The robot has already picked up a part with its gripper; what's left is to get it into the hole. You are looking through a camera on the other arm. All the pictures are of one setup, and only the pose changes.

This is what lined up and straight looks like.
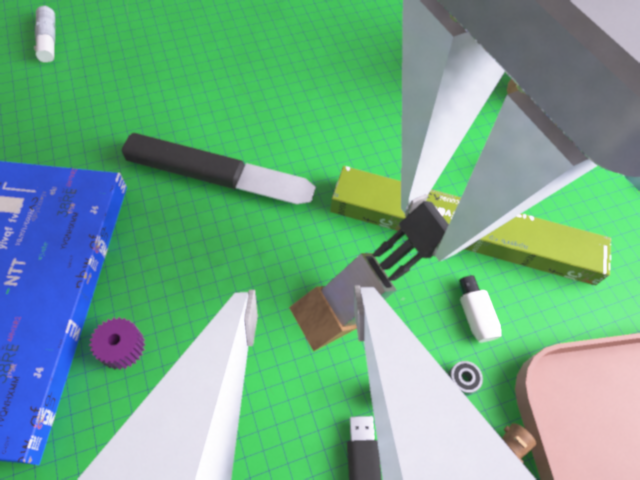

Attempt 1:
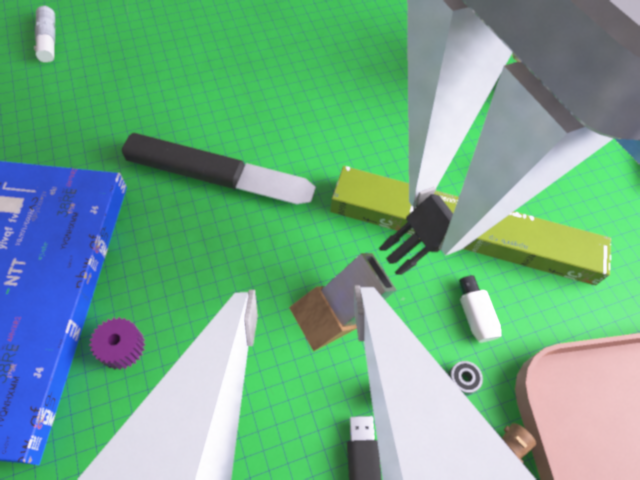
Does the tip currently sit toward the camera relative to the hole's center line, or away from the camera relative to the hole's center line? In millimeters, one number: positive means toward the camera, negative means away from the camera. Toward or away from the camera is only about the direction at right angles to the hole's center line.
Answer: +0.1

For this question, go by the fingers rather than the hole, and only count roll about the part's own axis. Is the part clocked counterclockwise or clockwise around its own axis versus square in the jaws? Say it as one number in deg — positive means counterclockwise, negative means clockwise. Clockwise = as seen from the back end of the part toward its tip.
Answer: +5

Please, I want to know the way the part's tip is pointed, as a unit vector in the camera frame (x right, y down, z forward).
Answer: [-0.63, 0.62, 0.47]

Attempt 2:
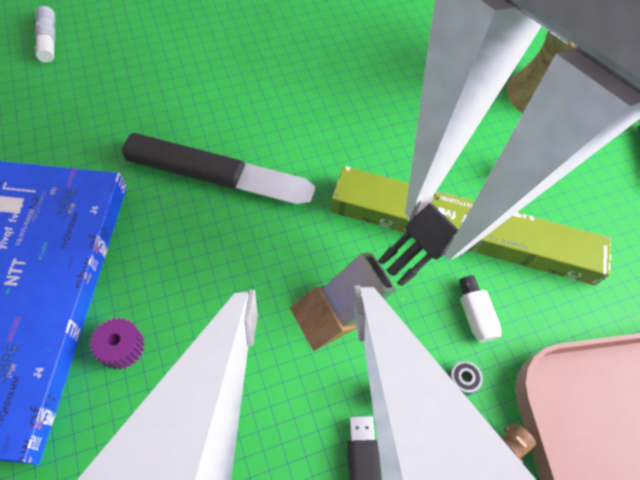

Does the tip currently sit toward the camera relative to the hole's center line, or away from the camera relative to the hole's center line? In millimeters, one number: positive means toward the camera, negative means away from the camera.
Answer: +1.5

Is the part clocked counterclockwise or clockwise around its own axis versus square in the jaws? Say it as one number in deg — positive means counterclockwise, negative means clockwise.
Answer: 0

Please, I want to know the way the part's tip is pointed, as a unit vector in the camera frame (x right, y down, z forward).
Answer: [-0.67, 0.70, 0.24]

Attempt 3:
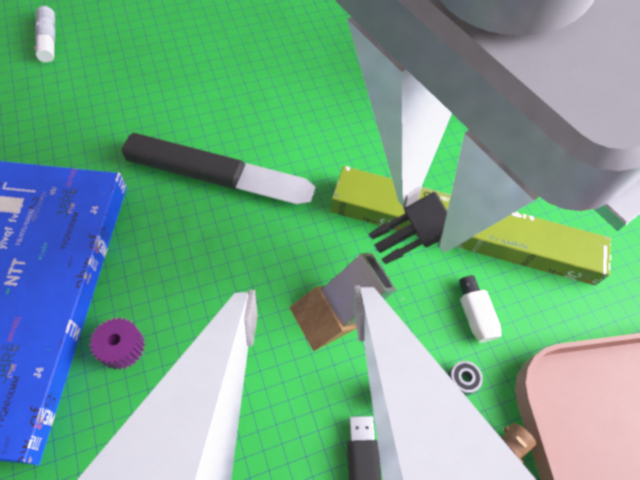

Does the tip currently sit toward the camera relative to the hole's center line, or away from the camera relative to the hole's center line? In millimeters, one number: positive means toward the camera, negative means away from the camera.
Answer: +1.0

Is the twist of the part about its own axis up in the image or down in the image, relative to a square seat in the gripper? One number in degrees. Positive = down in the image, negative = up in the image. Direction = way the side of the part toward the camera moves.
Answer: -6

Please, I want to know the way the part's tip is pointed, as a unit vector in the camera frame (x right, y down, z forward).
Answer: [-0.86, 0.49, 0.18]

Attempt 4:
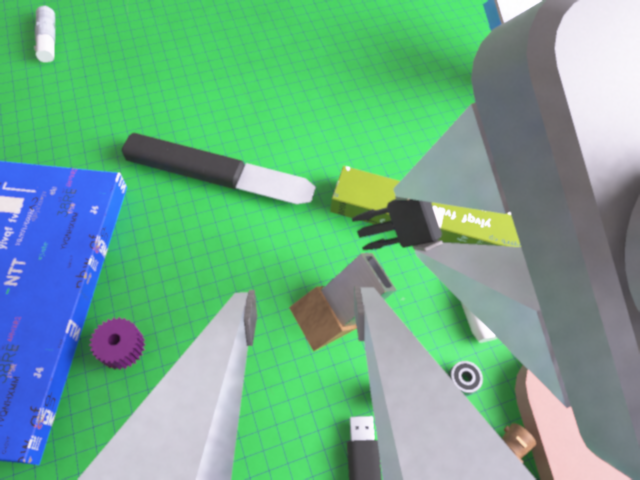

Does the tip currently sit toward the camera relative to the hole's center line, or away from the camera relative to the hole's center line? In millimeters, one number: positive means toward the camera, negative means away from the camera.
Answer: +9.5

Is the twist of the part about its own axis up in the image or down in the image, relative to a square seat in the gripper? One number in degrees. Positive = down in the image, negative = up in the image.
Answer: 0

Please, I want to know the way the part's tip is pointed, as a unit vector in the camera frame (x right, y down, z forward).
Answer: [-0.75, 0.18, 0.64]
